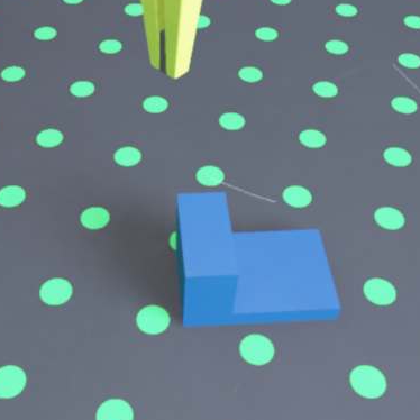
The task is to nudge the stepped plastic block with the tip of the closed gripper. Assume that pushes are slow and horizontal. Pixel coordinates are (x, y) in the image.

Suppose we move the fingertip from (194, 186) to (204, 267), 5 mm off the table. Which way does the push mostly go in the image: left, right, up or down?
down

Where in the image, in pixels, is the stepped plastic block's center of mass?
(229, 264)

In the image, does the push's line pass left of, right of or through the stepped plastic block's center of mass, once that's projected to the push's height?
Left of it

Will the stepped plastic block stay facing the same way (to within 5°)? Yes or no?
No
